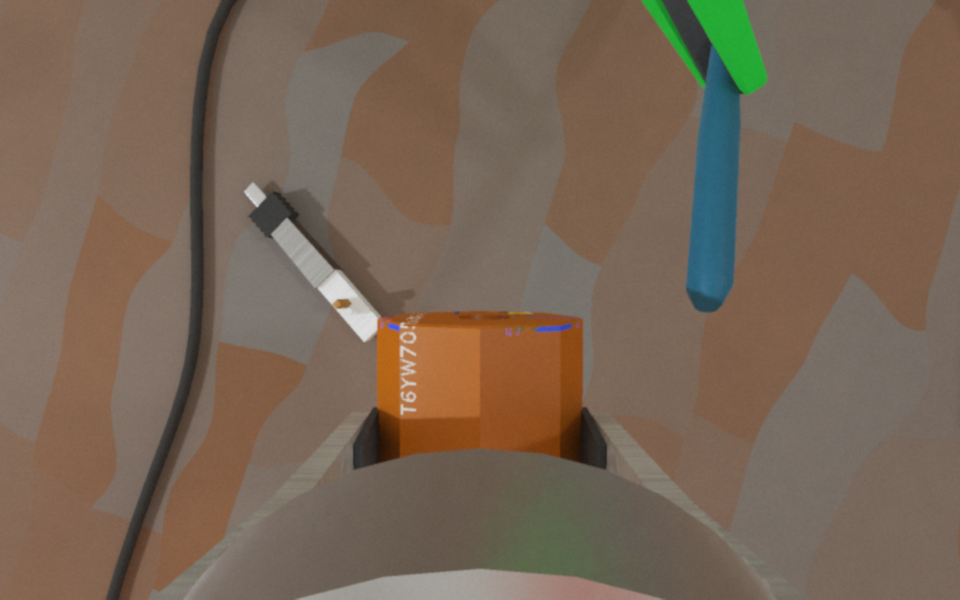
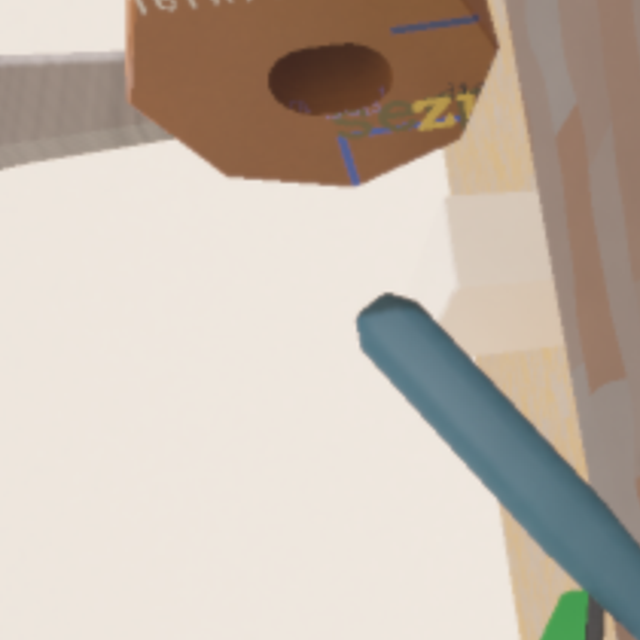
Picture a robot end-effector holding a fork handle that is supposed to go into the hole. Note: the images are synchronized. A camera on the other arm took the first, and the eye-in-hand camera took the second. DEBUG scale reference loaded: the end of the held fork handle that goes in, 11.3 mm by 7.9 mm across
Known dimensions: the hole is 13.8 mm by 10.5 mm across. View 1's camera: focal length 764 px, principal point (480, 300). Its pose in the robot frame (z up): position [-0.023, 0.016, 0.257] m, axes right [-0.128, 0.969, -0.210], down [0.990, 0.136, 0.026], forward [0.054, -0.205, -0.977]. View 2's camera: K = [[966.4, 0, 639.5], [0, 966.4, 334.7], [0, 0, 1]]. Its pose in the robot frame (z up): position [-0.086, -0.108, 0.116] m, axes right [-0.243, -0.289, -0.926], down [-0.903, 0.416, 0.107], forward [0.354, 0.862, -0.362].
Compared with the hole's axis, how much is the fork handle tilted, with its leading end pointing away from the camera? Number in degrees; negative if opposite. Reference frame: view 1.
-32
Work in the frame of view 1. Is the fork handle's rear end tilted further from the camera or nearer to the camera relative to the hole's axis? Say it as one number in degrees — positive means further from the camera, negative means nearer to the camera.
32
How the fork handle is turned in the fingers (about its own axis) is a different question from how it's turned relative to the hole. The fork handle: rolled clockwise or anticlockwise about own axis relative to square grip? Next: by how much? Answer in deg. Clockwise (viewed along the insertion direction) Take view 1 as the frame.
Clockwise, 10°
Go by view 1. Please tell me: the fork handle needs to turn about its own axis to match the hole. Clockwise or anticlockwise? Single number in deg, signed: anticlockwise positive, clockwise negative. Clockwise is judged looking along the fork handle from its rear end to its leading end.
-4
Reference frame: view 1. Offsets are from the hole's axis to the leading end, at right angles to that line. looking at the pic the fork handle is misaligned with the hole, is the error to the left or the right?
to the right
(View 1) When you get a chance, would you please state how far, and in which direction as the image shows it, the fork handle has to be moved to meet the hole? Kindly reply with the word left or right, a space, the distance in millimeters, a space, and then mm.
left 44 mm
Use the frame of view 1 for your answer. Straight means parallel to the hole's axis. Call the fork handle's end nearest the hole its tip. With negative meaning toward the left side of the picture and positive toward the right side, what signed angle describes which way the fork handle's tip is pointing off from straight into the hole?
-7°
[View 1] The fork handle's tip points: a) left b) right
a
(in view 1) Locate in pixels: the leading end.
(708, 304)
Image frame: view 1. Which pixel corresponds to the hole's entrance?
(484, 317)
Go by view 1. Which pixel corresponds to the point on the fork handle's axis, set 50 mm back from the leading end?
(720, 113)
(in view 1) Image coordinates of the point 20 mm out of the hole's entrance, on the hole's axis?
(484, 217)
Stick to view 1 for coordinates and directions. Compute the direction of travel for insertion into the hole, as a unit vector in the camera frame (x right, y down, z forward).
[0.00, 1.00, 0.05]
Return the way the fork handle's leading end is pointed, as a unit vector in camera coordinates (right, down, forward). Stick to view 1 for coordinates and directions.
[-0.19, 0.87, -0.46]
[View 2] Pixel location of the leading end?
(373, 307)
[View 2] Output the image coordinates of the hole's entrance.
(331, 80)
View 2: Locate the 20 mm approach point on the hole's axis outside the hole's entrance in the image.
(352, 218)
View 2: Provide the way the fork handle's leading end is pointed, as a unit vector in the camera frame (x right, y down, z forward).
[-0.69, -0.71, 0.14]
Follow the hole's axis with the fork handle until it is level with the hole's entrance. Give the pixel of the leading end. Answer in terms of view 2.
(370, 292)
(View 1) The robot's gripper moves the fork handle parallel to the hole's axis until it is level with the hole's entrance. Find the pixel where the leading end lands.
(708, 318)
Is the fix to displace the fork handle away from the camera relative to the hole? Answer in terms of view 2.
No
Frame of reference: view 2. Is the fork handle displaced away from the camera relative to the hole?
Yes
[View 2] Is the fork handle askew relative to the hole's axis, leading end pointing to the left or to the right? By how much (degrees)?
Left, 31°
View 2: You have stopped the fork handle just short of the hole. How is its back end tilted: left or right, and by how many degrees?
Right, 31°
